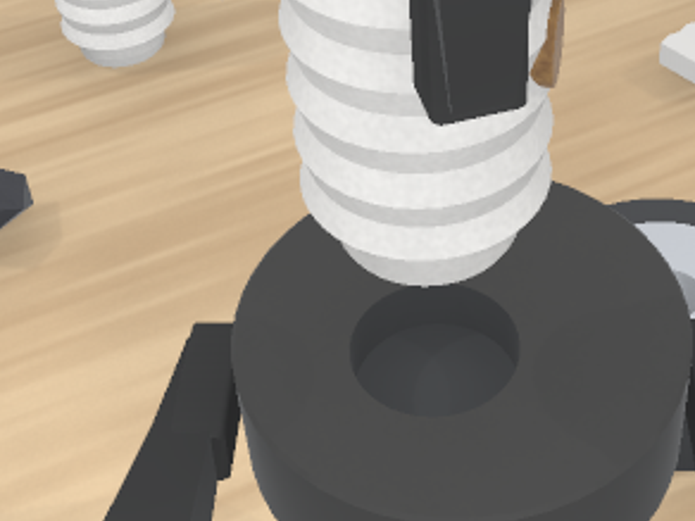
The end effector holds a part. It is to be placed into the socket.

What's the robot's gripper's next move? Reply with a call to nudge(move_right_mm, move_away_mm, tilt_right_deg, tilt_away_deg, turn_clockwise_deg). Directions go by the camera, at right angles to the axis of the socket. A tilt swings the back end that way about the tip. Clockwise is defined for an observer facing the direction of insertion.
nudge(0.0, 0.0, 0, 0, 0)
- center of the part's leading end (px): [428, 220]
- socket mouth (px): [434, 346]
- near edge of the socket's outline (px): [438, 416]
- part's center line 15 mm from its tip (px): [422, 109]
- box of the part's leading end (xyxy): [341, 161, 515, 286]
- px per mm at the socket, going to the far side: 6.9
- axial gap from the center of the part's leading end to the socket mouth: 20 mm
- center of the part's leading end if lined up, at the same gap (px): [428, 220]
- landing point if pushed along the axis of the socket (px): [434, 346]
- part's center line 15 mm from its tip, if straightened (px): [422, 109]
